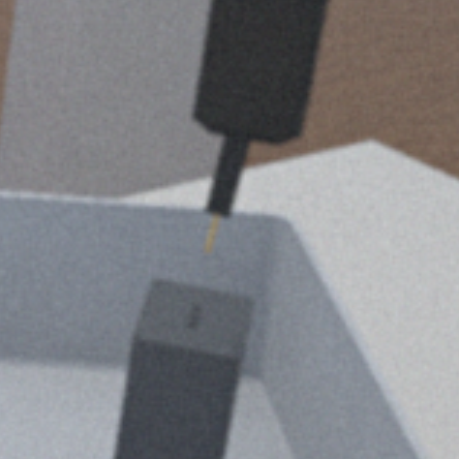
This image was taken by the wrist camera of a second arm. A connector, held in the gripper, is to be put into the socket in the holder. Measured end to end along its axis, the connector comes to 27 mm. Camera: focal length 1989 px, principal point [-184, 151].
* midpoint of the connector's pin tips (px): [208, 246]
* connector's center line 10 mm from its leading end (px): [227, 176]
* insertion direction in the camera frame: [-0.08, 0.92, 0.38]
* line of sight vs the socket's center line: 64 degrees
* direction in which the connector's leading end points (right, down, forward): [-0.20, 0.94, 0.28]
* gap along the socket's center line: 12 mm
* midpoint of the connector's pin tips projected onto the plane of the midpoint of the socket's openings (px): [194, 326]

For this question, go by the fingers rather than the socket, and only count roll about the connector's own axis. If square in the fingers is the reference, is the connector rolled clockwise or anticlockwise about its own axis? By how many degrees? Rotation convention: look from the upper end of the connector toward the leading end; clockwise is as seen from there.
Hard to tell from this view: probably between 27 degrees clockwise and 4 degrees anticlockwise. A closer look or another angle would help.

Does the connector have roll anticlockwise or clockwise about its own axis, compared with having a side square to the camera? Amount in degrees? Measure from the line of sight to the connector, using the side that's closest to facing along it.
Unclear from this view: somewhere between 8 degrees clockwise and 23 degrees anticlockwise. I'd look again from closer, or from another side.

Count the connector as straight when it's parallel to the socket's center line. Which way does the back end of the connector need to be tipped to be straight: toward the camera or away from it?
The back end needs to be tipped toward the camera.

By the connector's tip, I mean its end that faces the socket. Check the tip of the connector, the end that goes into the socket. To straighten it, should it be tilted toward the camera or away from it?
Away from it

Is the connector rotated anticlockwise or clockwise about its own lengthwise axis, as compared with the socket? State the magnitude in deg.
Hard to tell from this view: probably between 22 degrees clockwise and 9 degrees anticlockwise. A closer look or another angle would help.

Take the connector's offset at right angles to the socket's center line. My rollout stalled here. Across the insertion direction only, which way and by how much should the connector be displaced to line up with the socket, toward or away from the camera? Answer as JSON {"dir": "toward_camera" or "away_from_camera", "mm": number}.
{"dir": "away_from_camera", "mm": 3}

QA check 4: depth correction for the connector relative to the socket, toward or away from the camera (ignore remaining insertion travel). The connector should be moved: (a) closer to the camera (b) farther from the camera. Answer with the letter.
b

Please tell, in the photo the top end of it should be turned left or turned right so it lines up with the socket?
left

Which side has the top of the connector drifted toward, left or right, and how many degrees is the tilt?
Right, 5°
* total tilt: 9 degrees
